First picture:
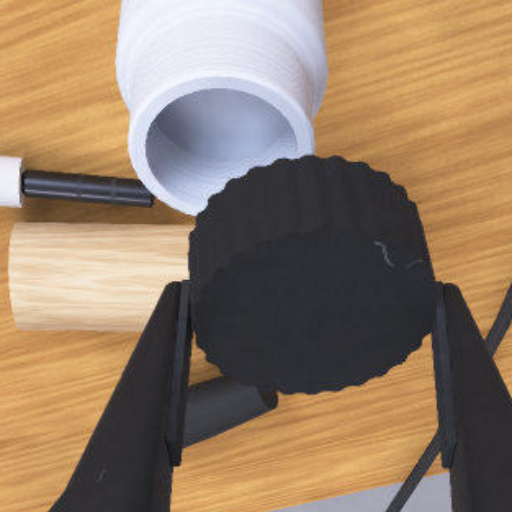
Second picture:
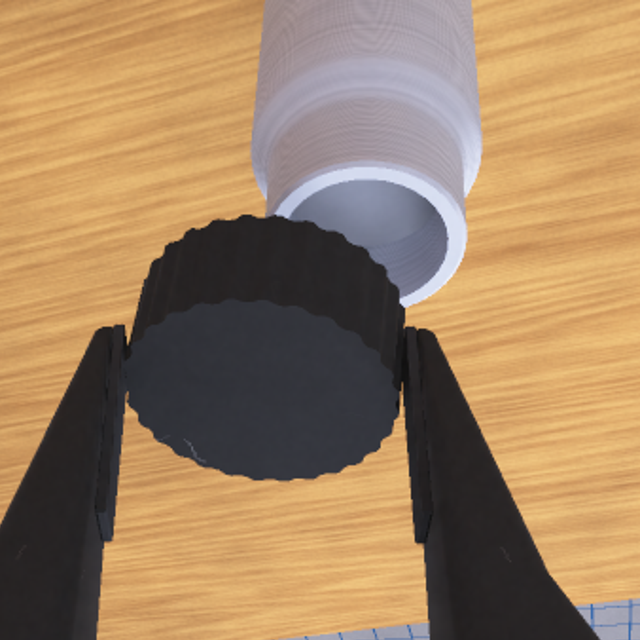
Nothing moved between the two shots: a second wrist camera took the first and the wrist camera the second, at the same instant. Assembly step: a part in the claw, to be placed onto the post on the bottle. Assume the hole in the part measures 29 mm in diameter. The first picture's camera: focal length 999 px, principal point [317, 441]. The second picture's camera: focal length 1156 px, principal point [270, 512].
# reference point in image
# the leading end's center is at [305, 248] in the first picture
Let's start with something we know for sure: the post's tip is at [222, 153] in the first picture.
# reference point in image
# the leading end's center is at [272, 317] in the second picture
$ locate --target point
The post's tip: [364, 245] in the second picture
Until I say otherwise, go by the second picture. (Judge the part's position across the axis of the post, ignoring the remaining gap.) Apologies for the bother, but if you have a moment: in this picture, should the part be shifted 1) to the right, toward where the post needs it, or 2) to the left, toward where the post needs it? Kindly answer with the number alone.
1

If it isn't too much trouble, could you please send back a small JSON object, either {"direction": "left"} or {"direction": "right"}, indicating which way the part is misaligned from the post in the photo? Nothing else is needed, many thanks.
{"direction": "left"}

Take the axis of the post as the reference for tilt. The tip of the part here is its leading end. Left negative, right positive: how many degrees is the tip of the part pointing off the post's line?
3°

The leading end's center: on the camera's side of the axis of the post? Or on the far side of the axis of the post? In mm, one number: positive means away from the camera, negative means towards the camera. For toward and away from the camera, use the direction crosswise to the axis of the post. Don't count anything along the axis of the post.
-3.3

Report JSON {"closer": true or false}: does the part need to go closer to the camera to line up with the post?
{"closer": false}

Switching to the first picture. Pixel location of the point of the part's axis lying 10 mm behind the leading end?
[313, 300]

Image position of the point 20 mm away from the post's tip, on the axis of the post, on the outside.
[221, 249]

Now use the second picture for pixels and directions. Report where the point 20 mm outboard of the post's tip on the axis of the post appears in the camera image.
[363, 355]

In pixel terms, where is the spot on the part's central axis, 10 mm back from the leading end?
[263, 377]

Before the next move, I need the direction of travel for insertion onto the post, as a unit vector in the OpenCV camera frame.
[0.05, -0.83, 0.56]

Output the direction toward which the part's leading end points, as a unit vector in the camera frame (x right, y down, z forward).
[0.11, -0.82, 0.56]

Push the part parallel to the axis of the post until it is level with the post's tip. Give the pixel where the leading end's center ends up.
[279, 224]

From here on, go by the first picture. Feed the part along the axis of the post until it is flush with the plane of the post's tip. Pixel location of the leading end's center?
[301, 168]
